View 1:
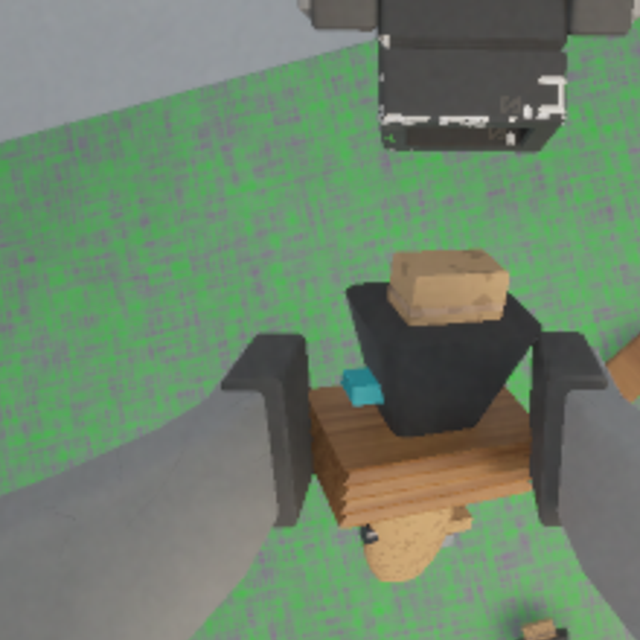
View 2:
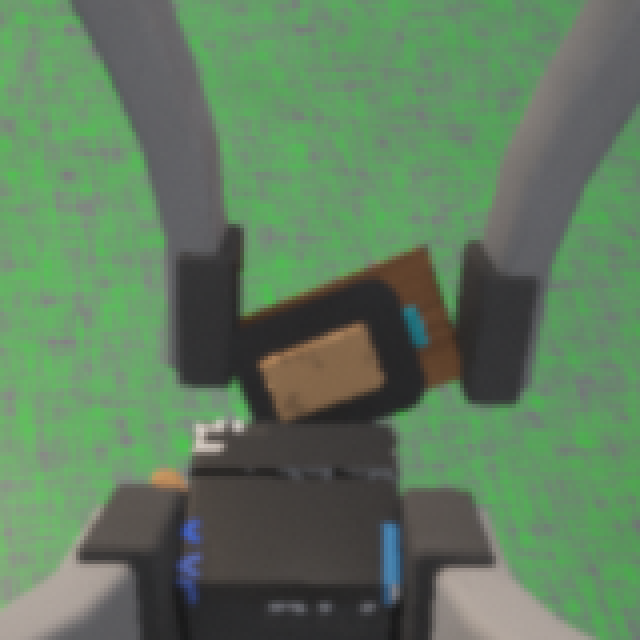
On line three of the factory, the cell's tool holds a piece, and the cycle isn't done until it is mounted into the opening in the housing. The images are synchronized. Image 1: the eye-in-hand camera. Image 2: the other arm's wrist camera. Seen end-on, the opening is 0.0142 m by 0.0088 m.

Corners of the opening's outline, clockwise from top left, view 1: x=409, y=127, x=531, y=129, x=519, y=146, x=409, y=145
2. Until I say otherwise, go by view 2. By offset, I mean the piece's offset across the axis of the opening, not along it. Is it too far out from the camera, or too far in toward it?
Too far in toward the camera, 2.4 mm.
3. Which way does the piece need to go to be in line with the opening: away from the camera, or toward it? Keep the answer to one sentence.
It needs to go away from the camera.
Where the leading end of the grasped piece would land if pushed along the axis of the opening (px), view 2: x=316, y=461
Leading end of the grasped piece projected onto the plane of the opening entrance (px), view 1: x=451, y=132
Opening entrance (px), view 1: x=467, y=137
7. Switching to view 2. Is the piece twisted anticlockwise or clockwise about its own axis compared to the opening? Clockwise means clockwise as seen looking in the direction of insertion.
Clockwise
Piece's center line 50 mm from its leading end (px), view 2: x=363, y=328
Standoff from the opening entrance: 15.0 mm
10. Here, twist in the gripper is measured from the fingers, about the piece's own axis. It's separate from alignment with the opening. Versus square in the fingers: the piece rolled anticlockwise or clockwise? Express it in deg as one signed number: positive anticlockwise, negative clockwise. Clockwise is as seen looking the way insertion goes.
-25
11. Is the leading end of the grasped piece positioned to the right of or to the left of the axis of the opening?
Right
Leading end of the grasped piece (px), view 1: x=452, y=261
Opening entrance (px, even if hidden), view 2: x=297, y=477
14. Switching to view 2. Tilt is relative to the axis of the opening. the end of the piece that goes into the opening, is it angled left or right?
left
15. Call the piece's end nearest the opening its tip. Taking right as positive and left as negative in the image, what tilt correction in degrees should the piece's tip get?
8°
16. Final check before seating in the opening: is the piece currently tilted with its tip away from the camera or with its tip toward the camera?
It is tilted with its tip 27° toward the camera.
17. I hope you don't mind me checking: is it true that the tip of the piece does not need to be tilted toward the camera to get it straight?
Yes
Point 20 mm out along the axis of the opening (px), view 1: x=467, y=303
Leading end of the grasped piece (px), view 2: x=318, y=376
